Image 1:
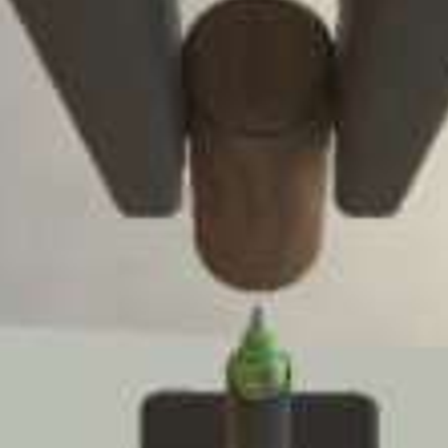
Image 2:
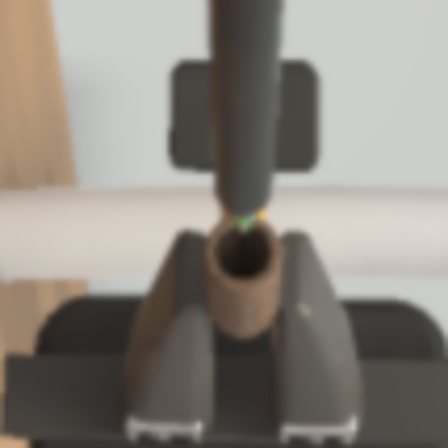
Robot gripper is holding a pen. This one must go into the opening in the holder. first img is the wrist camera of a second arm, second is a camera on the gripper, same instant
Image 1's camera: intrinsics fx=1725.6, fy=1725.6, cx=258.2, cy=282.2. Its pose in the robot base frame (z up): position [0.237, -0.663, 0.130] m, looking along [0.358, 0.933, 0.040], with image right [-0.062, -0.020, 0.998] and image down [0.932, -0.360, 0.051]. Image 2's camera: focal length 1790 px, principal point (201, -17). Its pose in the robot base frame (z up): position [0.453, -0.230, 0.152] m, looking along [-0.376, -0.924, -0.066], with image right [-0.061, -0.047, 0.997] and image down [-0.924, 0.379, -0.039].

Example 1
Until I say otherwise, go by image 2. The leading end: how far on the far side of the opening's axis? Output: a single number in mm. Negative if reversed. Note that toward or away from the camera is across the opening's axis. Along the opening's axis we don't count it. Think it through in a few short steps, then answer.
Leading end at (242, 228), opening at (242, 251)
Gap along the axis ≈ 25.9 mm
Pushed straight in, it lands at (242, 271)
Its miss has a component of 20.0 px towards the camera
Scale that way ≈ 5.83 px/mm
Offset = 20.0 / 5.83 = 3.4 mm
So: -3.4
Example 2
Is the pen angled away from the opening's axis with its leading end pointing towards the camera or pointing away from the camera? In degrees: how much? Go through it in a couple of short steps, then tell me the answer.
Leading end at (242, 228)
50 mm back along its center line: (244, 120)
If it were straight, that would be at (244, 120)
The difference has a component of 0.0 px towards the camera
At about 7.34 px/mm, that's 0.0 / 7.34 = 0.0 mm
Its rear end leans asin(0.0 / 50) = 0° that way
So: 0°
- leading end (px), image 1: (258, 308)
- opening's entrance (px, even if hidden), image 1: (258, 236)
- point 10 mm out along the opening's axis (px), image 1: (258, 277)
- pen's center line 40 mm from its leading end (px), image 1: (258, 425)
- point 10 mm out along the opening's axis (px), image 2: (242, 235)
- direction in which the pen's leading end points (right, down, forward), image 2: [0.02, 0.40, 0.92]
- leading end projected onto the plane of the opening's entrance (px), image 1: (258, 207)
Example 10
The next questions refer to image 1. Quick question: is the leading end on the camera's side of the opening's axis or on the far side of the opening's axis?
far side
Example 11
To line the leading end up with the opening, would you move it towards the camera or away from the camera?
towards
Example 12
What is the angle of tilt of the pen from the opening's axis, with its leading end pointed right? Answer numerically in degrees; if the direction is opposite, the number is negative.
0
